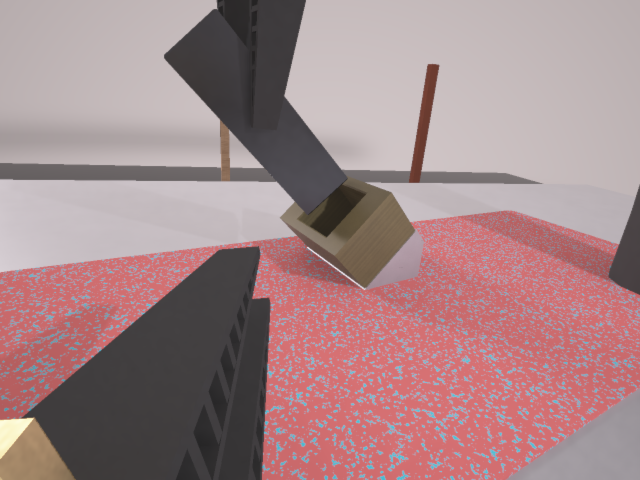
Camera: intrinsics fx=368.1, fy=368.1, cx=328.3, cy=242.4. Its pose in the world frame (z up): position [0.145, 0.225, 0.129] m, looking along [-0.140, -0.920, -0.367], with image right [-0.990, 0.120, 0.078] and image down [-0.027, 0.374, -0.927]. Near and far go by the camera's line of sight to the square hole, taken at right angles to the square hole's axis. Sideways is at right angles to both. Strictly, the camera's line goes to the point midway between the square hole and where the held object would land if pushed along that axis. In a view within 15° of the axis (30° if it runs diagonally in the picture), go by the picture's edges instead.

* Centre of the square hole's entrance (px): (330, 206)
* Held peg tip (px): (320, 191)
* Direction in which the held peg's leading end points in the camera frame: [0.59, 0.64, 0.50]
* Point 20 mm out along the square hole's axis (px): (315, 189)
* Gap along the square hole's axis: 13.8 mm
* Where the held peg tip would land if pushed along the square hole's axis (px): (329, 203)
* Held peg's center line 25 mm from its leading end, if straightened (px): (301, 167)
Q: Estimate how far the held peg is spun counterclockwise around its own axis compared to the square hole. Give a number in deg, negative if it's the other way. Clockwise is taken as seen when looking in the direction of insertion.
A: -9.3
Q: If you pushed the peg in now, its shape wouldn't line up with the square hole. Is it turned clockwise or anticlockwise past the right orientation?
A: It's turned clockwise past it.
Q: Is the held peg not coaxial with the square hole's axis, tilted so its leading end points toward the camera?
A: Yes
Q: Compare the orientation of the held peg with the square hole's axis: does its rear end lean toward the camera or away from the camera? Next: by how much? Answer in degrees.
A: Away, 8.7°
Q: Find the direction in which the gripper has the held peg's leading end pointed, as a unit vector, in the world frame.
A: [-0.67, -0.15, -0.73]
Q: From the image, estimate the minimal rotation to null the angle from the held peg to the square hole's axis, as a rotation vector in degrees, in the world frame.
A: [-6, -2, 6]
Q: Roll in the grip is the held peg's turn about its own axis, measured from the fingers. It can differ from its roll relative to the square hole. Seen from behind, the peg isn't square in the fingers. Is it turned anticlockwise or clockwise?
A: clockwise
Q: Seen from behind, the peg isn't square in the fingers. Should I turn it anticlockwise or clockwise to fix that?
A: anticlockwise
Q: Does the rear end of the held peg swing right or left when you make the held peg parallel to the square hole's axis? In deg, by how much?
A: Right, 1.4°
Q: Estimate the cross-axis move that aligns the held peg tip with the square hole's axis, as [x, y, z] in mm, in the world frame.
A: [0.0, 4.2, -1.7]
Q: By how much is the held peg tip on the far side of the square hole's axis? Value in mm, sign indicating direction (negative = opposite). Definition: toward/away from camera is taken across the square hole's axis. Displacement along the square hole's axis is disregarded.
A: 4.3
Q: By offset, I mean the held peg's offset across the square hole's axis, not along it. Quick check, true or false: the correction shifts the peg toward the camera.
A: True
